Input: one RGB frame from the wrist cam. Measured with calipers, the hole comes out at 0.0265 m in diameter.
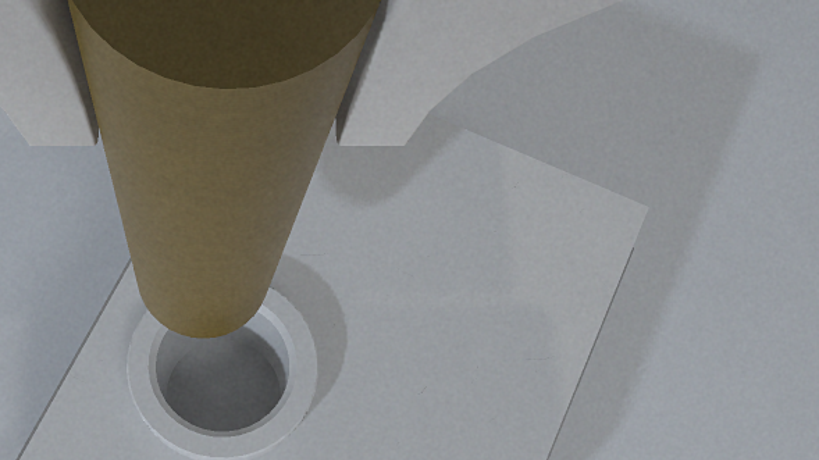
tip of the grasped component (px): [203, 273]
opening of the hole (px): [222, 363]
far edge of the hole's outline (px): [218, 300]
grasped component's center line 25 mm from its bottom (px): [206, 220]
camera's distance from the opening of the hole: 14.6 cm
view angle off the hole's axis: 15°
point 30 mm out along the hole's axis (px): [221, 314]
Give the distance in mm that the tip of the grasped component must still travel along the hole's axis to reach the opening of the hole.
Can't tell exactly from nearly end-on: probably 9 to 24 mm. A side view would settle it.
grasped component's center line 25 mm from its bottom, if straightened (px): [197, 205]
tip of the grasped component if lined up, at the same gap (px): [221, 330]
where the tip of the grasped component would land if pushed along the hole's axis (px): [206, 314]
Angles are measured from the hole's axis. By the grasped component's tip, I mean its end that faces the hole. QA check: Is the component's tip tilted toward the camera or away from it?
The tip is tilted 5° away from the camera.
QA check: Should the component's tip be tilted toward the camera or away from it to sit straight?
The tip should be tilted 5° toward the camera.
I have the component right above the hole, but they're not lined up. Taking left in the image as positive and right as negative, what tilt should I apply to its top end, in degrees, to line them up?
3°
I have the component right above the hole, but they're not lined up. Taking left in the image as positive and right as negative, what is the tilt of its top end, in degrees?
-3°
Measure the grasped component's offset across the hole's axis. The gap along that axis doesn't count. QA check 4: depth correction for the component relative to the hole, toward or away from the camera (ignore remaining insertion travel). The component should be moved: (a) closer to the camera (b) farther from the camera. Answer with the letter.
a
